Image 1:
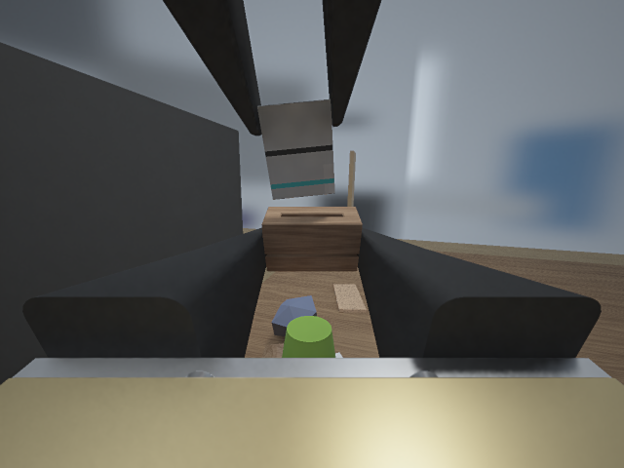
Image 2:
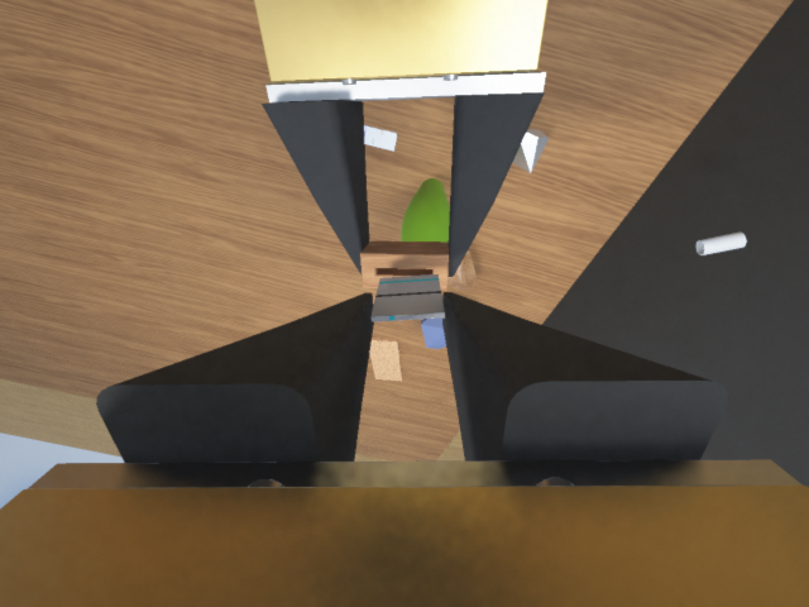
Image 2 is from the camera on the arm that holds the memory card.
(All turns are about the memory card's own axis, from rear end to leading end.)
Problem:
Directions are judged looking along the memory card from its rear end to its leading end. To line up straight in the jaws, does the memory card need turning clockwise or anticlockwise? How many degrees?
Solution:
4° clockwise
